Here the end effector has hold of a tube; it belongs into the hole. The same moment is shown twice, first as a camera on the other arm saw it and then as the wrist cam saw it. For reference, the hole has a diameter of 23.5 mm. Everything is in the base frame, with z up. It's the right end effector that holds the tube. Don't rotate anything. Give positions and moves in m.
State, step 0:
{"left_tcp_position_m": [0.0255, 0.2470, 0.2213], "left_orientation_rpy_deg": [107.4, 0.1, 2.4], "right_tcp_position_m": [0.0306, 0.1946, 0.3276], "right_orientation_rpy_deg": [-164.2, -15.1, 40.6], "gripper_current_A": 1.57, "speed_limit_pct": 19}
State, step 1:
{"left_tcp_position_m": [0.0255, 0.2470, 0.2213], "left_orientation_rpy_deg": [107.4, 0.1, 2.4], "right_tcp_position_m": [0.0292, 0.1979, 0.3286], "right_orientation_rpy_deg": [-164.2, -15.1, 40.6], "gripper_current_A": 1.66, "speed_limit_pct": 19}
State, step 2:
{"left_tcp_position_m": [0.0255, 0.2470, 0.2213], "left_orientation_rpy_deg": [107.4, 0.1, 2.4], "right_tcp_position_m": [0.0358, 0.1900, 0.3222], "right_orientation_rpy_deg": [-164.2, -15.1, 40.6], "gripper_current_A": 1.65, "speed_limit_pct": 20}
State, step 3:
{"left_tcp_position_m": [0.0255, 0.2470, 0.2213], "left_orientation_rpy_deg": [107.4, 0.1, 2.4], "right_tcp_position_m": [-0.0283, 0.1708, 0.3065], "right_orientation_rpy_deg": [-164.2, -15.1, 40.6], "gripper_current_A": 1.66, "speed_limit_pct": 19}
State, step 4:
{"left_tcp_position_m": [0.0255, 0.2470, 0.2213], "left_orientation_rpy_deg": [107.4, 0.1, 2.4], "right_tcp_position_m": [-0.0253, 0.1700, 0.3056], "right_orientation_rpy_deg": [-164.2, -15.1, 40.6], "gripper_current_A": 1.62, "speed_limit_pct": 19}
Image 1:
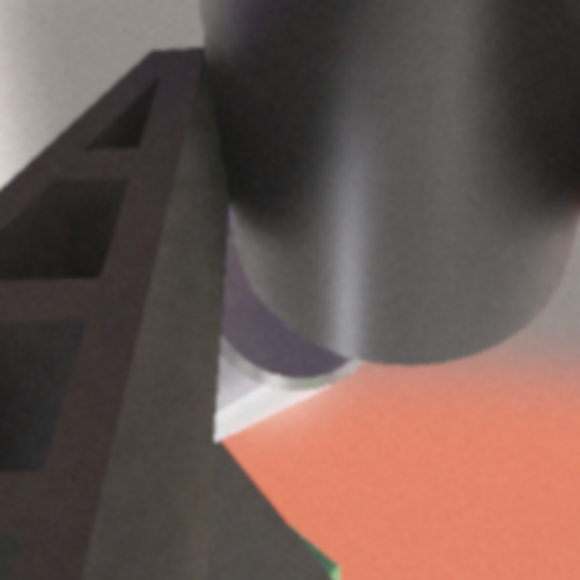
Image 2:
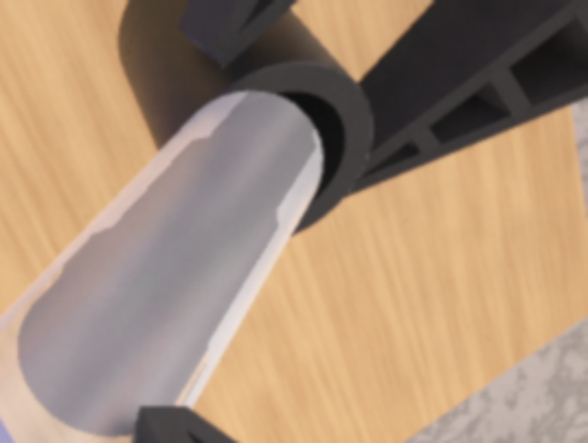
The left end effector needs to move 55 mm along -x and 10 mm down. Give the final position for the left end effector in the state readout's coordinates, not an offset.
[-0.0295, 0.2470, 0.2113]
